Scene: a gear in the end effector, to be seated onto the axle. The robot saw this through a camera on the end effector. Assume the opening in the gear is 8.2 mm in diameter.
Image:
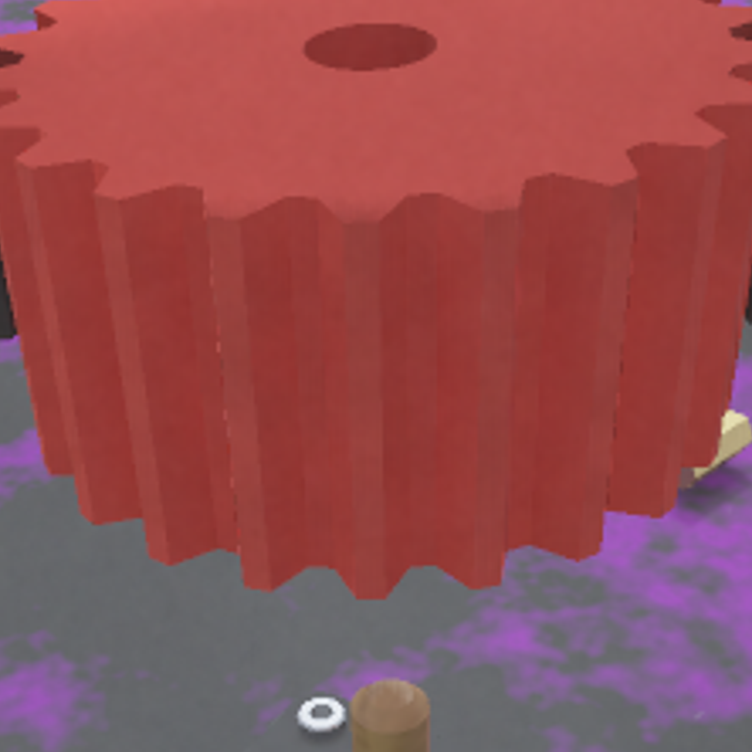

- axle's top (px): (389, 694)
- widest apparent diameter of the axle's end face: 46 px
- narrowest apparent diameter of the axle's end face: 31 px
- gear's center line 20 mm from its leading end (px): (371, 106)
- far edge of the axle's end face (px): (389, 678)
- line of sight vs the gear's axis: 59 degrees
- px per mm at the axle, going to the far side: 7.9
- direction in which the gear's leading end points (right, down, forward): [0.05, 0.74, 0.67]
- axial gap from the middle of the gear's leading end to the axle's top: 29.6 mm
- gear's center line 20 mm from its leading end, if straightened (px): (371, 106)
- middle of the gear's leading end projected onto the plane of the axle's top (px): (383, 690)
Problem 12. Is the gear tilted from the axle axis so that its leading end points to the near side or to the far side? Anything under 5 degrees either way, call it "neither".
neither
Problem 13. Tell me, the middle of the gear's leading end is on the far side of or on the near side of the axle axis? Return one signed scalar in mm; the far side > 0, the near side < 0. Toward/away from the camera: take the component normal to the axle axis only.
+0.5
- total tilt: 0 degrees
